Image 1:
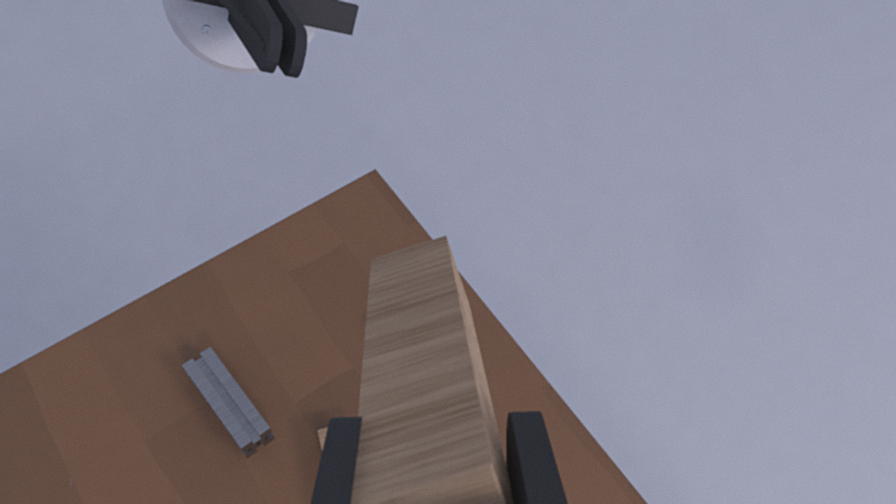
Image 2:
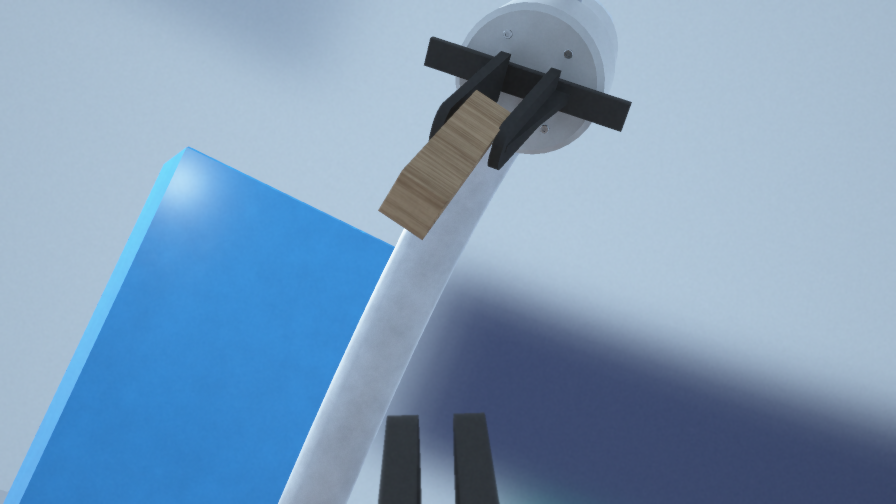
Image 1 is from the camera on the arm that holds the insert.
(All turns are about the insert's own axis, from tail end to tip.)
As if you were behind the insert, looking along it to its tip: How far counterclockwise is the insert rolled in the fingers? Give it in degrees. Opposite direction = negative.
16

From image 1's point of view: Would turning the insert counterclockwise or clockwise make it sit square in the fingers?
clockwise

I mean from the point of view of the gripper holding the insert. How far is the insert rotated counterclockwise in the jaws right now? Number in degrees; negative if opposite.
16

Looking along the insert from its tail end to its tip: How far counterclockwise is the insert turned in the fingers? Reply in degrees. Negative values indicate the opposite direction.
16
